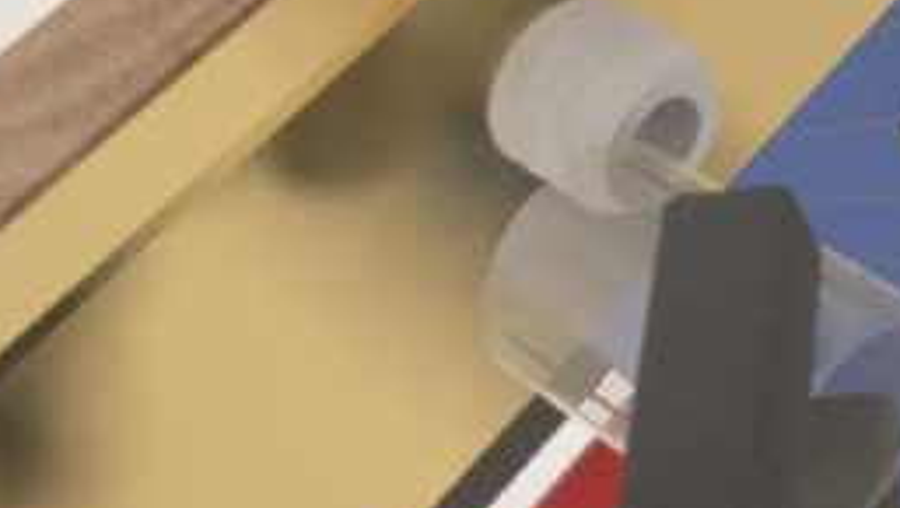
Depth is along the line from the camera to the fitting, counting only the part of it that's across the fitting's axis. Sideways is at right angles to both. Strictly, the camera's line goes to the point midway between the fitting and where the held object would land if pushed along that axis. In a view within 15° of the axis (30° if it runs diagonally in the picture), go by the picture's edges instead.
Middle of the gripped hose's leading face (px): [583, 256]
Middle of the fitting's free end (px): [664, 140]
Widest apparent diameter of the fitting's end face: 154 px
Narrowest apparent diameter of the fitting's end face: 89 px
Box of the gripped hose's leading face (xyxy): [479, 139, 676, 372]
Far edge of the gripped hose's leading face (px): [645, 291]
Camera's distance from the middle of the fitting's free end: 14.9 cm
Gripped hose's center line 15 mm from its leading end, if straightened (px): [712, 346]
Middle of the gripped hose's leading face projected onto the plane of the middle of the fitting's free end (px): [563, 242]

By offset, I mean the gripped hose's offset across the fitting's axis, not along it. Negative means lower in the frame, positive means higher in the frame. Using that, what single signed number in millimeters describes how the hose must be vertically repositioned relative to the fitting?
+11.2 mm

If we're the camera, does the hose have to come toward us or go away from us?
away from us

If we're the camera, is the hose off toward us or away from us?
toward us
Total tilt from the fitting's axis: 1 deg
